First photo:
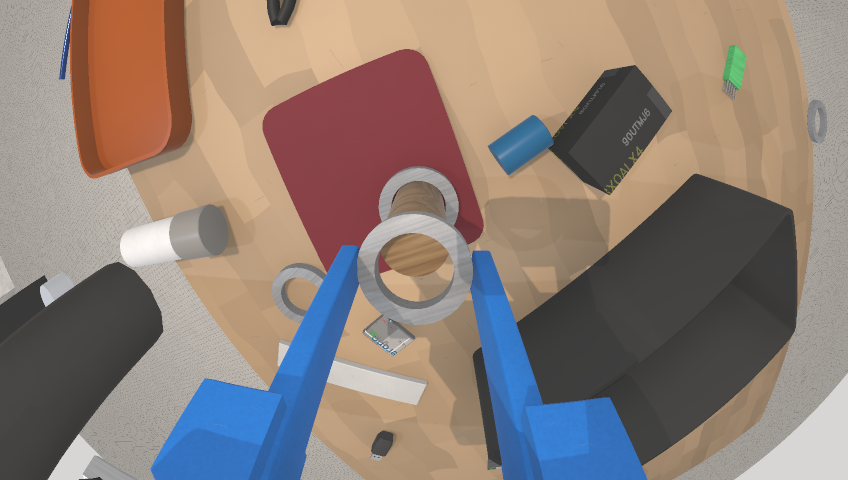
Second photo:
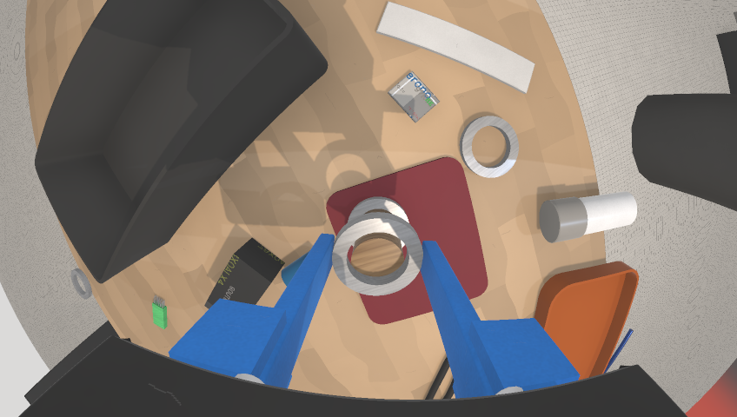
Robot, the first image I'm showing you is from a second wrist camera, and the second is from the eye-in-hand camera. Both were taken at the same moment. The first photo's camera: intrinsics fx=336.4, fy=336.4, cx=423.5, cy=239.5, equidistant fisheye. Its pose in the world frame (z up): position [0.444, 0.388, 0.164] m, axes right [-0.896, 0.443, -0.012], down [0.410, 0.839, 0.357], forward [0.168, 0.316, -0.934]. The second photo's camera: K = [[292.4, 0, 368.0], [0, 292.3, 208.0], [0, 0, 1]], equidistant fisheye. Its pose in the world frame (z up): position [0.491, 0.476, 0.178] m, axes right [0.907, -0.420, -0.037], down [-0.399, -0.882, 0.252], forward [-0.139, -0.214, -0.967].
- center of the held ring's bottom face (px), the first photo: [415, 266]
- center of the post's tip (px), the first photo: [414, 245]
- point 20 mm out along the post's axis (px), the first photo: [412, 270]
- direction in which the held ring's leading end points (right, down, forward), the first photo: [0.08, -0.23, 0.97]
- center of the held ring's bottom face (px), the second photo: [377, 252]
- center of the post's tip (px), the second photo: [377, 263]
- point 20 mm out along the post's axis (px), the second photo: [377, 285]
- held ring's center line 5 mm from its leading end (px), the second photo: [377, 258]
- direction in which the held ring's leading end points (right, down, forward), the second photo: [-0.03, -0.38, 0.93]
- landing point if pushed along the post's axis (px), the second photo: [377, 249]
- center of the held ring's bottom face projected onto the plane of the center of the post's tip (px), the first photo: [416, 262]

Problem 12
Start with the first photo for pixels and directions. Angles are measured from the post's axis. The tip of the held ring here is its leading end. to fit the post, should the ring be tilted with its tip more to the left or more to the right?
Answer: left

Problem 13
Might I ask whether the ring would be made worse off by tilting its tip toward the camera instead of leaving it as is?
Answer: No

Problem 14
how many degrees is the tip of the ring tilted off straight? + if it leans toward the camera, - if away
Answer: -7°

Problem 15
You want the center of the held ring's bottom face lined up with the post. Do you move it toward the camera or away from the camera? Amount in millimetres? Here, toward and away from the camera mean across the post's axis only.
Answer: toward, 6.6 mm

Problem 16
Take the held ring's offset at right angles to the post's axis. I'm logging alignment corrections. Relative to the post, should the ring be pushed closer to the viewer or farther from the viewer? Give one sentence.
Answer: It should be pushed closer to the viewer.

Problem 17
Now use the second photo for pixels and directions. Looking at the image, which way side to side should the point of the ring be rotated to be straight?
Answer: Right

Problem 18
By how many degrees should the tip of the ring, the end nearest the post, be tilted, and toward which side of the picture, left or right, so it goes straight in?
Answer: 4° to the right
